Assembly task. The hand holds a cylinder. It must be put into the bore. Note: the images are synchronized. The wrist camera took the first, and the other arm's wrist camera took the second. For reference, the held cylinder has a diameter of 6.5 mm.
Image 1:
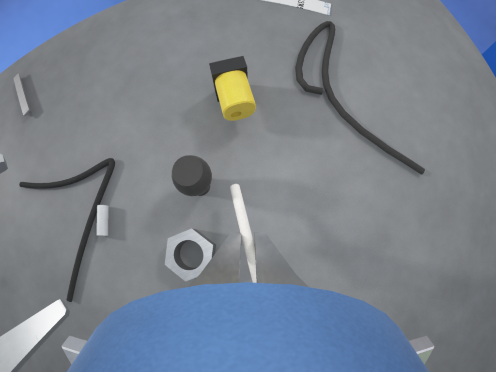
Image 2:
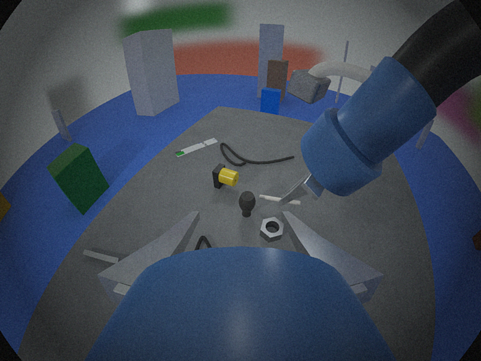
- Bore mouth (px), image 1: (236, 114)
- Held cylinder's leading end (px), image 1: (234, 186)
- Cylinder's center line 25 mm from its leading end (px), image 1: (242, 220)
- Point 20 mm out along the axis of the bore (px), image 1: (243, 138)
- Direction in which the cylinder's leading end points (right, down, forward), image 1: [-0.23, -0.87, 0.44]
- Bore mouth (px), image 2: (235, 181)
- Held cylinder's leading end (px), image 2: (259, 196)
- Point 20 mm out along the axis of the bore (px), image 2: (245, 185)
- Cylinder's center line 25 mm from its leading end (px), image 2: (274, 198)
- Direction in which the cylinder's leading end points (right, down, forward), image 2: [-0.87, -0.12, 0.48]
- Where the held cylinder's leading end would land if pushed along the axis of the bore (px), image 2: (231, 186)
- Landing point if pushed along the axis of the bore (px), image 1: (217, 119)
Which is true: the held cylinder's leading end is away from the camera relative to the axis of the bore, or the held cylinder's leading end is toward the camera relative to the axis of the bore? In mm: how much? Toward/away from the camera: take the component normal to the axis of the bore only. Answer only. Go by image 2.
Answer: Toward, 9.1 mm
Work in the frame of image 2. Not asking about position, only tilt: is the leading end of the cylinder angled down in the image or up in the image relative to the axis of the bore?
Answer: Down
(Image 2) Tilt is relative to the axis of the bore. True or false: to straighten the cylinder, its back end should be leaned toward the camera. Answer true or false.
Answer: false
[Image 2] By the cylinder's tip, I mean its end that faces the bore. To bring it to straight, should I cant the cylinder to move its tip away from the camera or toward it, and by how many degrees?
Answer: Tip toward the camera, 12°
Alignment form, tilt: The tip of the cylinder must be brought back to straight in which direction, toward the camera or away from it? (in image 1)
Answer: The tip must be brought back 15° toward the camera.
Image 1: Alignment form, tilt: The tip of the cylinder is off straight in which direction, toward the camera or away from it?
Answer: The tip is off straight by 15° away from the camera.
